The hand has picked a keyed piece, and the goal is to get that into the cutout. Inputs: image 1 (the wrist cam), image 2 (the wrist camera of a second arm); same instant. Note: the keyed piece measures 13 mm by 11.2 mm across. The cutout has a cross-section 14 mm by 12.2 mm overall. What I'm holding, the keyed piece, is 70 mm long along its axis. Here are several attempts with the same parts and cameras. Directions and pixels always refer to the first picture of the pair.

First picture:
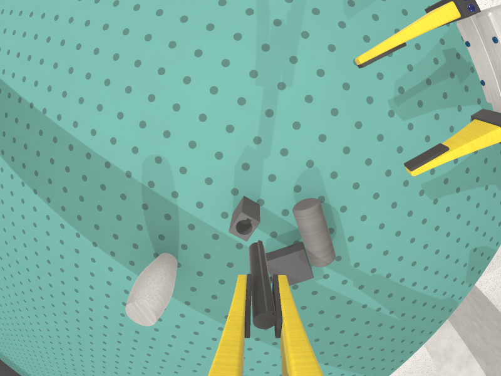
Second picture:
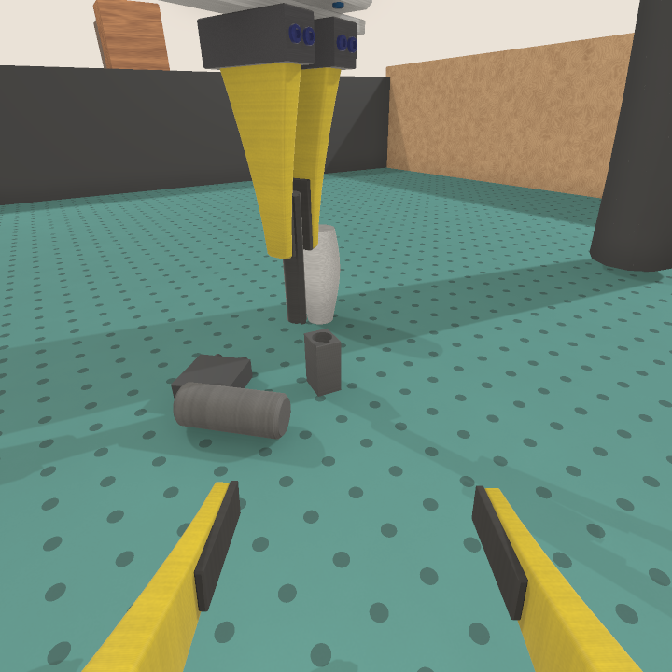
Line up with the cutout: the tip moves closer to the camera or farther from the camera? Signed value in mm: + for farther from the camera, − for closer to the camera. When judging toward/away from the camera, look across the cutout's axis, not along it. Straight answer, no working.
-10.1
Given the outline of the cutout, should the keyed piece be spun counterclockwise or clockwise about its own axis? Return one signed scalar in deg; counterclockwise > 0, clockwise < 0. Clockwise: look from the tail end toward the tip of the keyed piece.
-11.1
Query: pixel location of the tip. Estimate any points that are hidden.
(256, 249)
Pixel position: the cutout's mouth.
(244, 227)
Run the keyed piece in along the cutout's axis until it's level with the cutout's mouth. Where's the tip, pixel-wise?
(256, 240)
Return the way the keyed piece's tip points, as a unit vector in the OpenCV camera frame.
[-0.03, -0.27, 0.96]
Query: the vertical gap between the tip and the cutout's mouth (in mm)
13.1 mm

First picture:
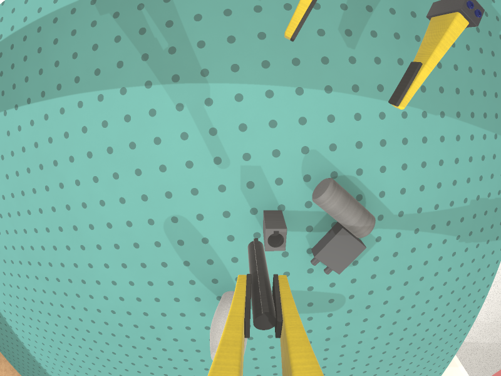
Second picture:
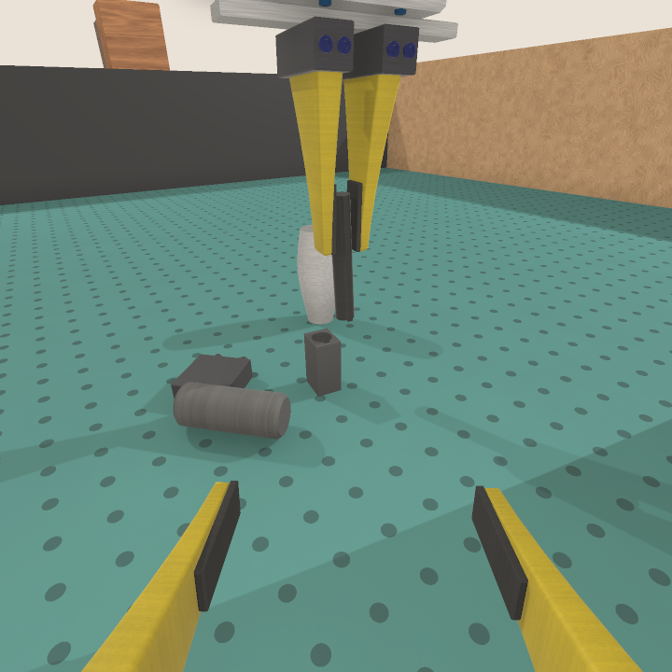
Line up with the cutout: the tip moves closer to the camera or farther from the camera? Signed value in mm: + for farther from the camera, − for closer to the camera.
2.2
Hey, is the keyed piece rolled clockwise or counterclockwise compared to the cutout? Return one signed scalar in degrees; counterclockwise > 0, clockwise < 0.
0.0
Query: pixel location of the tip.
(255, 247)
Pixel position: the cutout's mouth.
(275, 240)
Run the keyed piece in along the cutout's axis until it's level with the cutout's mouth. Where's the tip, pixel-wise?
(255, 240)
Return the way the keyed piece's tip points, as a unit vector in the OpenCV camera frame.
[-0.05, -0.31, 0.95]
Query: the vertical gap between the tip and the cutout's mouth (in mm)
10.4 mm

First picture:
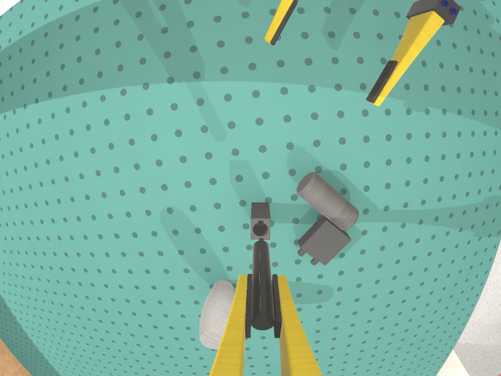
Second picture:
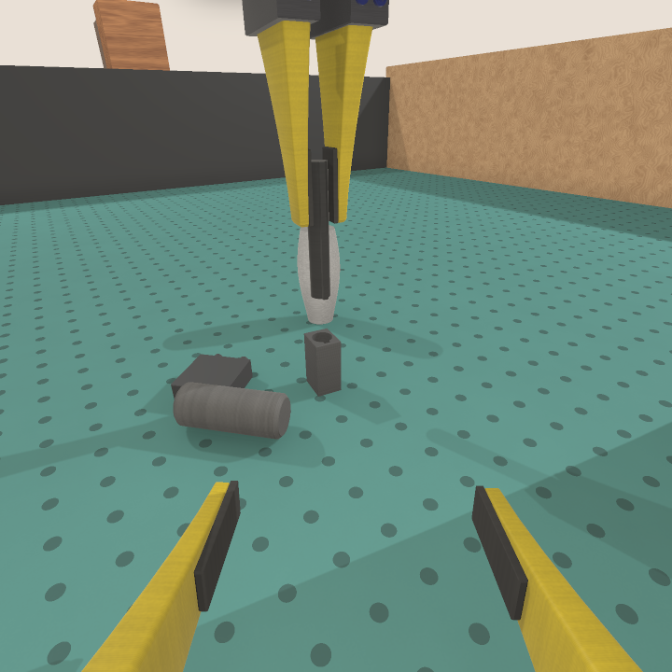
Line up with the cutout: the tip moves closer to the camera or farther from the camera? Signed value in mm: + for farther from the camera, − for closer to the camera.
0.0
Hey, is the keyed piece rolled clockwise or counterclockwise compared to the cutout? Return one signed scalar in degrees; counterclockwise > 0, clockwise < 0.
0.0
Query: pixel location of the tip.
(261, 247)
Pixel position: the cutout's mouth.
(260, 229)
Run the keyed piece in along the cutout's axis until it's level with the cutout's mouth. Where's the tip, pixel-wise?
(260, 229)
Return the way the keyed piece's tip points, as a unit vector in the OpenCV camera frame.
[0.02, -0.31, 0.95]
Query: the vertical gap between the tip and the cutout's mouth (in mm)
26.8 mm
